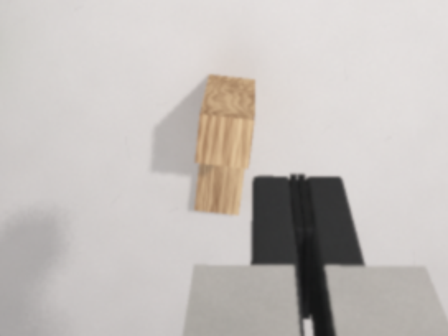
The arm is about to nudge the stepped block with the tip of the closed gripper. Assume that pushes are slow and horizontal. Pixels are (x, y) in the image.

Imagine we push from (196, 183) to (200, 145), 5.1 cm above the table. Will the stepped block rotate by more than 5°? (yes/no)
yes
